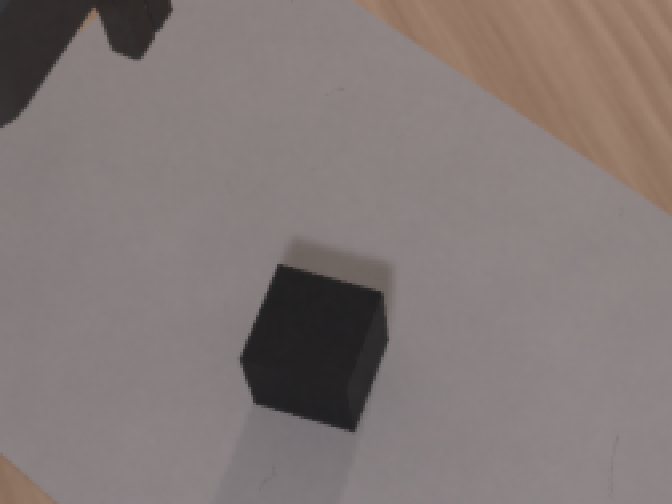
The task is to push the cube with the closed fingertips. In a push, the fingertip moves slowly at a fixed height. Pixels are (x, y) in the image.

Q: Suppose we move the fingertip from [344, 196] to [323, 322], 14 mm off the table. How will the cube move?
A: It slides along with almost no turn.
